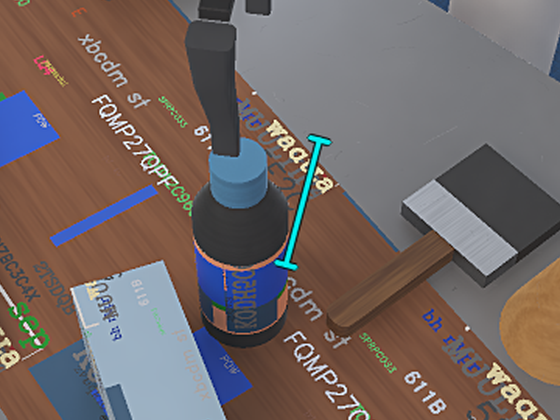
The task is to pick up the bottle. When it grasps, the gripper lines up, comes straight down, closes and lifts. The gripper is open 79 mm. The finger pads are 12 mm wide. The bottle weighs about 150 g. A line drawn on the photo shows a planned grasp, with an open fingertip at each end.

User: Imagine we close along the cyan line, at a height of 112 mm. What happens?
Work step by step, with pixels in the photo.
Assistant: Open fingertips: [285, 264] and [319, 140]
Way in: clear.
Between the pads: nothing. They close 12 mm to the side of it.
Answer: The fingers miss it, and close on air.
